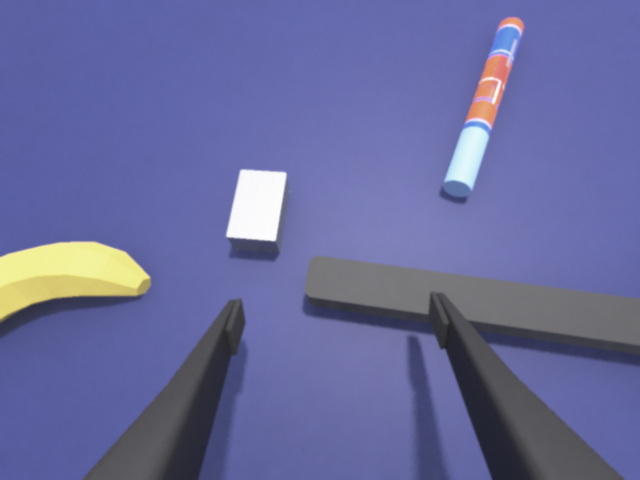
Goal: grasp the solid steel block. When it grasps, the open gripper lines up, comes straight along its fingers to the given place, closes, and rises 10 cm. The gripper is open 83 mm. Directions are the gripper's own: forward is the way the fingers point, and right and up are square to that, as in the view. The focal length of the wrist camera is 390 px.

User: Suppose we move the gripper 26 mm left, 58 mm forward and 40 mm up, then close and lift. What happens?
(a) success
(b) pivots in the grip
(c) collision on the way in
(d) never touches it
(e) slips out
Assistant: d

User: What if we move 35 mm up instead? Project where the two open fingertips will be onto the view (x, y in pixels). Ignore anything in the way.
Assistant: (232, 242) and (435, 234)

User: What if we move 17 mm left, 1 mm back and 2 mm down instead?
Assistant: (207, 316) and (391, 310)

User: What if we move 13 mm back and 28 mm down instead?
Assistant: (246, 377) and (431, 372)

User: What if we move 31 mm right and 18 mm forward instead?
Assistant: (313, 286) and (485, 280)

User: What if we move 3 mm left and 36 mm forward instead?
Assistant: (251, 269) and (407, 263)

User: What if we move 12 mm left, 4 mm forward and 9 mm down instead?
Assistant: (223, 320) and (399, 315)
